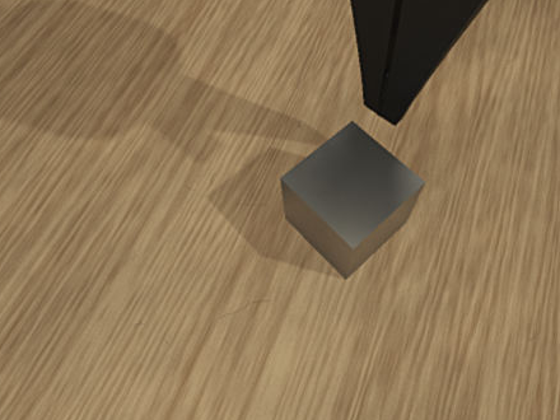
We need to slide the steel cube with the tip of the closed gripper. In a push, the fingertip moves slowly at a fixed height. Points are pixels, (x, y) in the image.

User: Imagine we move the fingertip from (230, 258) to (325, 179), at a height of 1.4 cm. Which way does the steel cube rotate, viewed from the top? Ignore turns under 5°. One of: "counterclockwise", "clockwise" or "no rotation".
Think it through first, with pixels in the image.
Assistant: In the image, it goes mostly right.
The center of mass is at (348, 202). Projected to the push's height, it's at (348, 207).
The push's line passes above the center of mass.
Pushing right, above the center of mass, turns it clockwise.
Answer: clockwise
